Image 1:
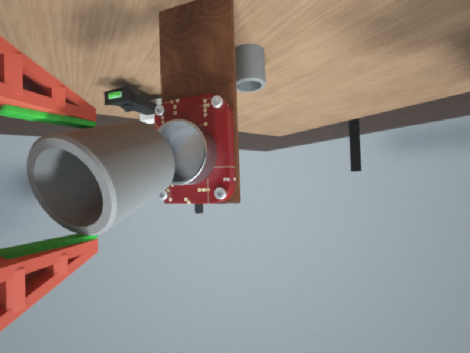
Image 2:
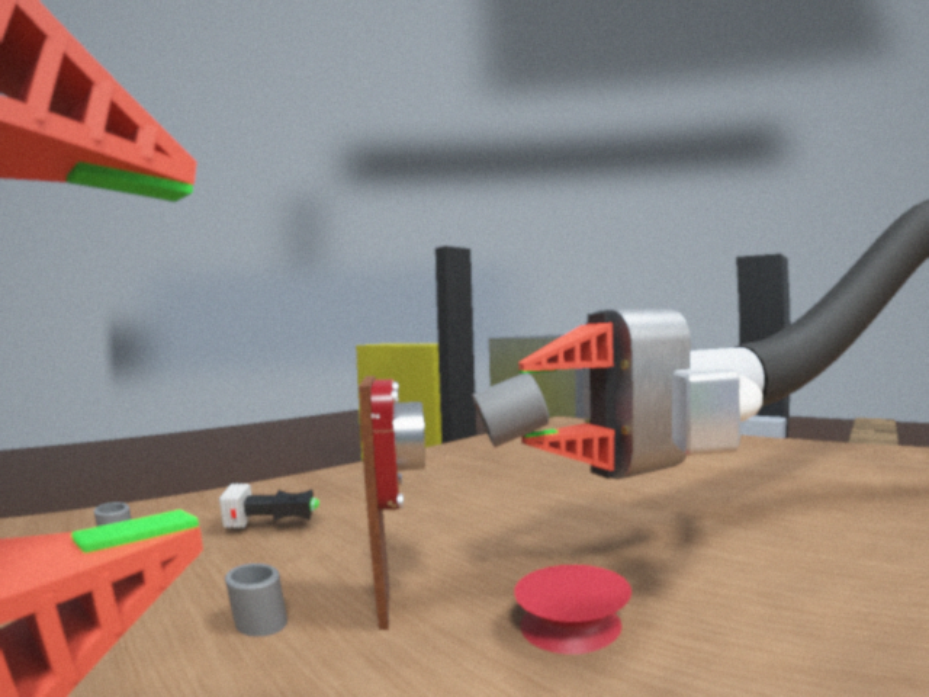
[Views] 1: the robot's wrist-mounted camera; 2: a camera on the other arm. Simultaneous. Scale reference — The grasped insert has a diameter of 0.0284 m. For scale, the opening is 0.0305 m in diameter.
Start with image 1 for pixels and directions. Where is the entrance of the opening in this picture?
(176, 152)

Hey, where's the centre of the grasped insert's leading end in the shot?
(140, 160)

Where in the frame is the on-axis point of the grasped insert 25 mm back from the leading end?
(81, 184)

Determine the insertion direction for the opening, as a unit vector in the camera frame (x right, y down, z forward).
[0.31, 0.01, 0.95]

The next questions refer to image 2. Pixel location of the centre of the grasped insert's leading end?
(483, 421)

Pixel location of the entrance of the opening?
(423, 436)

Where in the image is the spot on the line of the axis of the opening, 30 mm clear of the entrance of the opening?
(483, 432)

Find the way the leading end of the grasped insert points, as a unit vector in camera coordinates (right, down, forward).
[-0.93, 0.37, -0.10]

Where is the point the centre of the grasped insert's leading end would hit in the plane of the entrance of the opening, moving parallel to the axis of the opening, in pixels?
(422, 424)

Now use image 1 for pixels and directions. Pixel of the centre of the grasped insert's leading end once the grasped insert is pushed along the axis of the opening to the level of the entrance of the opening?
(182, 164)

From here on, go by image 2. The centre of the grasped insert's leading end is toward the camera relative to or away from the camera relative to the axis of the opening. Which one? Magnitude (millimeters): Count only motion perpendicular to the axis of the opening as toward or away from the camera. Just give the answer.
Toward, 5 mm

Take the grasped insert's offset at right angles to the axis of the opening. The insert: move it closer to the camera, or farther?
Farther

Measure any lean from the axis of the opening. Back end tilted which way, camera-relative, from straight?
Toward the camera.

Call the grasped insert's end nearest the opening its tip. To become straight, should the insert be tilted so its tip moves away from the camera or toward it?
It should be tilted so its tip moves toward the camera.

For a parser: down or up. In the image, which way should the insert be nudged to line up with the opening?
down

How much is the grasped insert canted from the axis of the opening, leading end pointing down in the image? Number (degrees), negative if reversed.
19

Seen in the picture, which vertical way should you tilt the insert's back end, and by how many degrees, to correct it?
Down, 19°

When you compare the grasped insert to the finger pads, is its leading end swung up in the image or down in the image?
Down

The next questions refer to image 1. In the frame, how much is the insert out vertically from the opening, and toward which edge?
6 mm, toward the bottom edge

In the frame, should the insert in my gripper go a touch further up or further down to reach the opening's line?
up

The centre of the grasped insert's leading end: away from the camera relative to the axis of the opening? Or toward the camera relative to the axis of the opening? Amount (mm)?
Toward, 5 mm

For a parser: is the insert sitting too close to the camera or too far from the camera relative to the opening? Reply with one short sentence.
It is too close to the camera.
